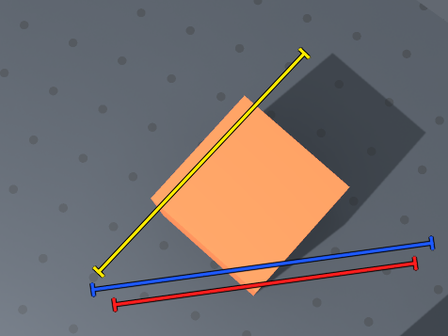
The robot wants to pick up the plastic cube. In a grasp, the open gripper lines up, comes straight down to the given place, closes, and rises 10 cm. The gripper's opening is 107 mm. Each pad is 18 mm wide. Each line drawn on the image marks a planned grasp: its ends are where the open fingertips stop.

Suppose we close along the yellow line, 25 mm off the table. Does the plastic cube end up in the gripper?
Yes.
